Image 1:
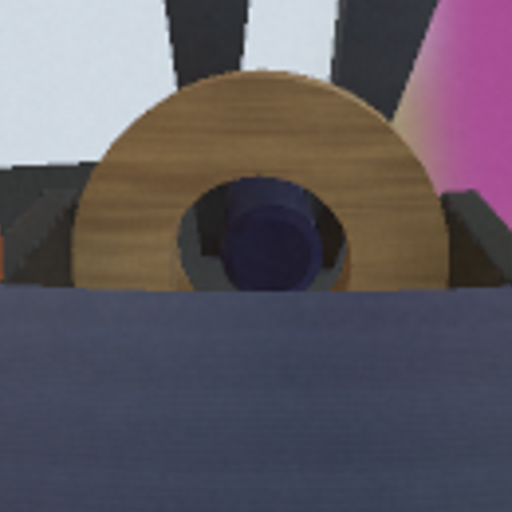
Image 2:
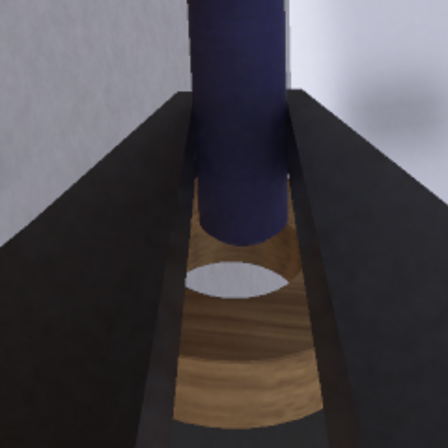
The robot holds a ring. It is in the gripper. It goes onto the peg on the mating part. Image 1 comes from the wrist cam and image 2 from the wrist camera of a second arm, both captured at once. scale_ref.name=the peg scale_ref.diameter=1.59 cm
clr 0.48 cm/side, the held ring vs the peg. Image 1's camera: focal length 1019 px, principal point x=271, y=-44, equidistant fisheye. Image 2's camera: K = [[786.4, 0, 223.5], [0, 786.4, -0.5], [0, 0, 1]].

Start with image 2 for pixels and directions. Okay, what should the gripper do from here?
Swing the ring's back end 3° right, pivoting on its leading end. Then guide it straight on.
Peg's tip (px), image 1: x=272, y=257
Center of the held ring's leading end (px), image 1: x=262, y=243
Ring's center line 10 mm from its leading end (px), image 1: x=259, y=261
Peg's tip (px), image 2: x=243, y=226
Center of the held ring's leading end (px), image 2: x=233, y=249
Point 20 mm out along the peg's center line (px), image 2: x=246, y=320
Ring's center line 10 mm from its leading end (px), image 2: x=232, y=296
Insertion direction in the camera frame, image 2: [-0.04, -0.96, -0.29]
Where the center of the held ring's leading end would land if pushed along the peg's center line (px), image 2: x=232, y=235
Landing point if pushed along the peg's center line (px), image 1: x=261, y=239
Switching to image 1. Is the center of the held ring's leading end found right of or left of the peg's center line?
Left
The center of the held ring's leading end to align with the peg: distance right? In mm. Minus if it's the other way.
2
